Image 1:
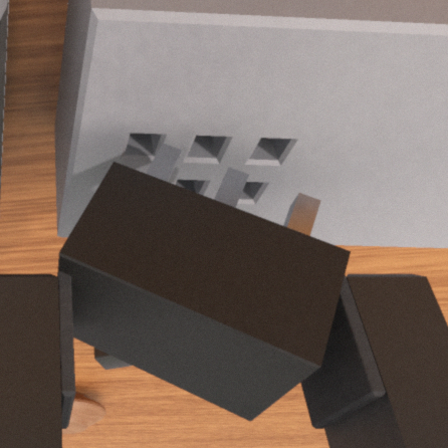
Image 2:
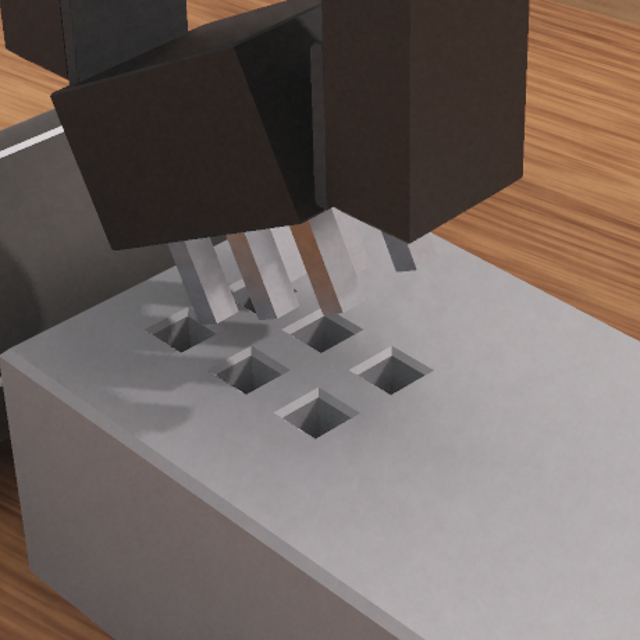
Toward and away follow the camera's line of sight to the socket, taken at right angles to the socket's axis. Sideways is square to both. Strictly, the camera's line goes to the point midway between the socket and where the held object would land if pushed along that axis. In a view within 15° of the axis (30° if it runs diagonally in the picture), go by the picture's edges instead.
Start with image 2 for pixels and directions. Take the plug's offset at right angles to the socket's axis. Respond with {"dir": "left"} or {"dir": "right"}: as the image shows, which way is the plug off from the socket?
{"dir": "right"}

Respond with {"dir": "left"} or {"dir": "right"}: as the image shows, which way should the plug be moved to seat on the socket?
{"dir": "left"}

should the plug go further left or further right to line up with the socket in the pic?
further left

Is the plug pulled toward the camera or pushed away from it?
pulled

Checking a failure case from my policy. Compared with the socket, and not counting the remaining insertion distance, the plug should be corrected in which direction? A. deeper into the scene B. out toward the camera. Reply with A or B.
A

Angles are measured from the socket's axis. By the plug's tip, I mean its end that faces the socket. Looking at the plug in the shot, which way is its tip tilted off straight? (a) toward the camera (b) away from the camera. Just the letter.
a

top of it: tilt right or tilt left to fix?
right
